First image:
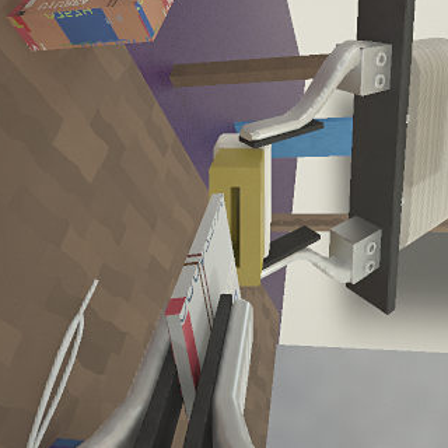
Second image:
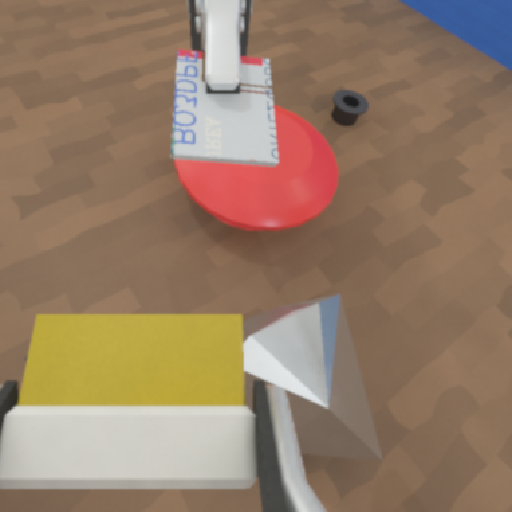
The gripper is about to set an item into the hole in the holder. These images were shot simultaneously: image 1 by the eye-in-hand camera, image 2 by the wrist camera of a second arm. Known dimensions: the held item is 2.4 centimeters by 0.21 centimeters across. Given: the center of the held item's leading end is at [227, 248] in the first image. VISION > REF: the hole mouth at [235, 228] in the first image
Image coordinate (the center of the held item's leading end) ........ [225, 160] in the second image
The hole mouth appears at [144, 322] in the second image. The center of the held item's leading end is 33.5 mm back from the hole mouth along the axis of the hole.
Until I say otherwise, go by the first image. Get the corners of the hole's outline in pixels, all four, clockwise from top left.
[230, 187], [239, 187], [240, 267], [230, 267]
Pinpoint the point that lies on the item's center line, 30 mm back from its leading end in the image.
[192, 381]
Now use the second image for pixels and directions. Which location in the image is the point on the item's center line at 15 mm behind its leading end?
[224, 107]
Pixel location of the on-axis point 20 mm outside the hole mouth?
[152, 223]
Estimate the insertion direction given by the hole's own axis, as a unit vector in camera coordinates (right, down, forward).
[0.00, 0.85, -0.53]
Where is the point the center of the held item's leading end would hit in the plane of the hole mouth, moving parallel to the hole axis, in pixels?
[227, 319]
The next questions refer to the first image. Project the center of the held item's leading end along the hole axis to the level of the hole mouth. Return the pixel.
[246, 176]
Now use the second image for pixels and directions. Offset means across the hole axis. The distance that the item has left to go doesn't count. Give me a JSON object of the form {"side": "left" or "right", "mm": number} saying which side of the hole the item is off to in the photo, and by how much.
{"side": "right", "mm": 15}
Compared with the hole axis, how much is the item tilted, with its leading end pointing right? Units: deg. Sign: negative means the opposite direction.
0
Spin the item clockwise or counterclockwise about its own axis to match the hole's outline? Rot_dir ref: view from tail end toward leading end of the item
Clockwise
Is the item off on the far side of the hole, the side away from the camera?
No
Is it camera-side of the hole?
Yes.
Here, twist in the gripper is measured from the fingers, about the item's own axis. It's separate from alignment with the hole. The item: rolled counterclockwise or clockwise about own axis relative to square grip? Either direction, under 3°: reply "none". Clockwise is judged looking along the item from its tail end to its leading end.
Counterclockwise
